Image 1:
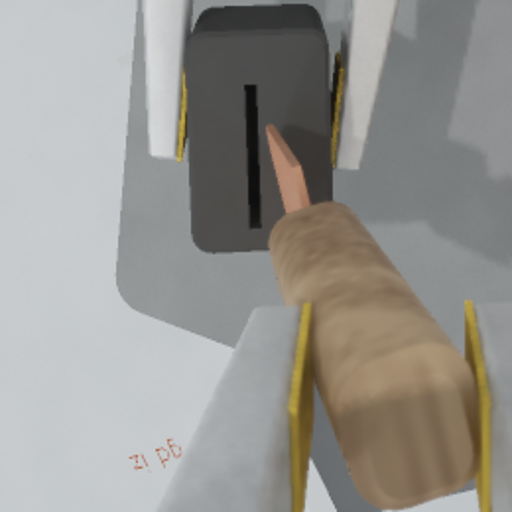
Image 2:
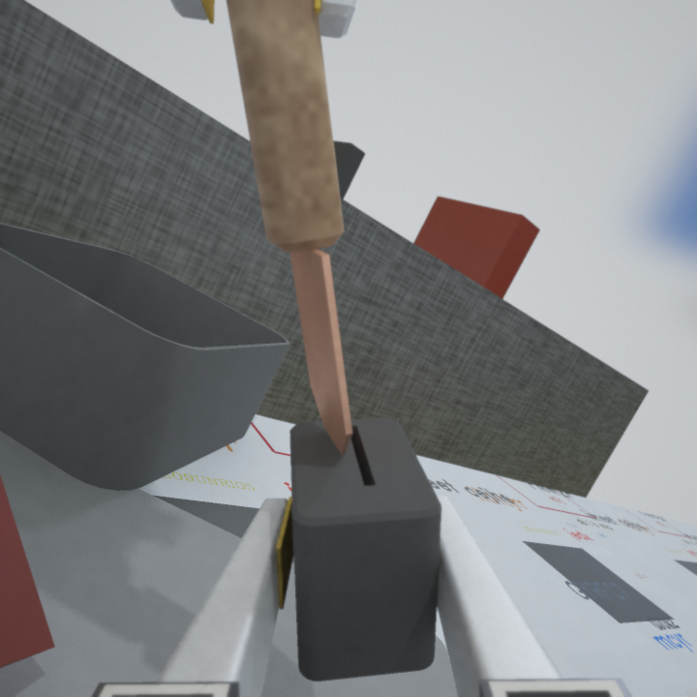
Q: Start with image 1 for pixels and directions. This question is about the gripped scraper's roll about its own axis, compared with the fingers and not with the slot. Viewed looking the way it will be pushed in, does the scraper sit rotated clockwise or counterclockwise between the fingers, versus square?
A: counterclockwise

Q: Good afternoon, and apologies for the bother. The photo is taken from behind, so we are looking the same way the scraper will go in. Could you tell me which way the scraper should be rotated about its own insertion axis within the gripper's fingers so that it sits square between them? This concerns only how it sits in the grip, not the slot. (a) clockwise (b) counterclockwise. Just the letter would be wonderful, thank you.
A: a

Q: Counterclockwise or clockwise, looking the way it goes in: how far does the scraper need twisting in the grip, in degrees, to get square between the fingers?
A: clockwise, 13 degrees

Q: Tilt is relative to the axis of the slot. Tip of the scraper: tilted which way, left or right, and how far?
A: 7° to the left

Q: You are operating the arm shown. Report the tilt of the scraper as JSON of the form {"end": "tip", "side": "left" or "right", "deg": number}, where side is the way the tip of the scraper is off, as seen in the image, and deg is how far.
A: {"end": "tip", "side": "left", "deg": 7}

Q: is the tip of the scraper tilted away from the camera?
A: yes

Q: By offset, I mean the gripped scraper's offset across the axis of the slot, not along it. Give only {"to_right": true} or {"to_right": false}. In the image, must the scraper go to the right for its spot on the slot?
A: {"to_right": false}

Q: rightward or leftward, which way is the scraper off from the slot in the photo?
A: rightward

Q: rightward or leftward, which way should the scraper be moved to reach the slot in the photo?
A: leftward

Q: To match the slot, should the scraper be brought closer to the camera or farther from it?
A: Closer

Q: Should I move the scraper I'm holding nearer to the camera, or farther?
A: I should move it nearer.

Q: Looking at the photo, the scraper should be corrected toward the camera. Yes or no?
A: Yes

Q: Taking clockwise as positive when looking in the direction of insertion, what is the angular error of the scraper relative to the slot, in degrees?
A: -12°

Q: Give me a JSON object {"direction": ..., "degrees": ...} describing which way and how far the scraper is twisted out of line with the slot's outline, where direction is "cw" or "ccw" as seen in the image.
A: {"direction": "ccw", "degrees": 12}
